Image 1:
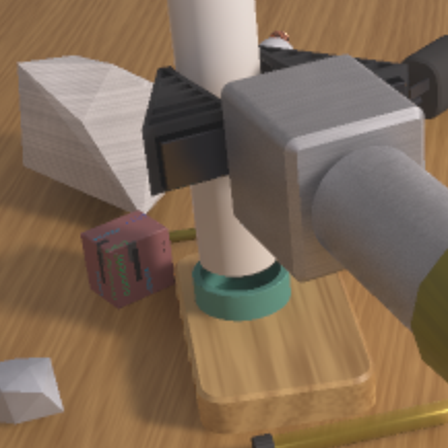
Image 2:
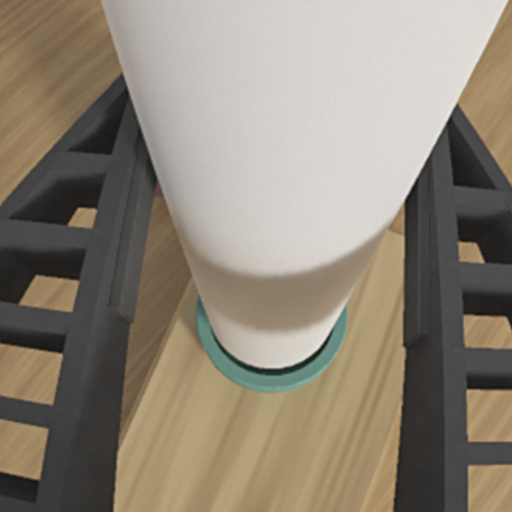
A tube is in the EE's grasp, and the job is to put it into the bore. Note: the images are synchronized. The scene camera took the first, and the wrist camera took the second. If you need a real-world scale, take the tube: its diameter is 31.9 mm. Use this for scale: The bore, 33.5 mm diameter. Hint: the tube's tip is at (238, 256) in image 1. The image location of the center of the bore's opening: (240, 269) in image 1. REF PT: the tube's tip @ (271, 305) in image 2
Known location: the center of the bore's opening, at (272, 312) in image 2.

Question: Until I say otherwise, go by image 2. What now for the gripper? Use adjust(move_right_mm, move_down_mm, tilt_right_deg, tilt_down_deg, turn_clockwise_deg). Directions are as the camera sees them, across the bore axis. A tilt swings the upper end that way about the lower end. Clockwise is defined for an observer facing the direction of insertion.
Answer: adjust(0.3, 0.3, 0, 0, 0)

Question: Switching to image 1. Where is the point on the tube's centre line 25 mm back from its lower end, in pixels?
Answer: (232, 202)

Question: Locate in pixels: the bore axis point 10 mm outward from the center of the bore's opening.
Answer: (238, 249)

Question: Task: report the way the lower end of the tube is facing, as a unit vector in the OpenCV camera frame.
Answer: [0.00, 0.78, 0.62]

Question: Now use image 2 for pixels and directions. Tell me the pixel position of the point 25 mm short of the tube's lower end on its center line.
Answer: (273, 277)

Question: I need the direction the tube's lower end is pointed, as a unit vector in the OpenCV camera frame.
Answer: [-0.05, 0.39, 0.92]

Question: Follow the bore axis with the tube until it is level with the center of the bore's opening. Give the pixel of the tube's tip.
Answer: (270, 311)

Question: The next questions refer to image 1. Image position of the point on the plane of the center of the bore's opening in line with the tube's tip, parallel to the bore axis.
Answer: (239, 269)
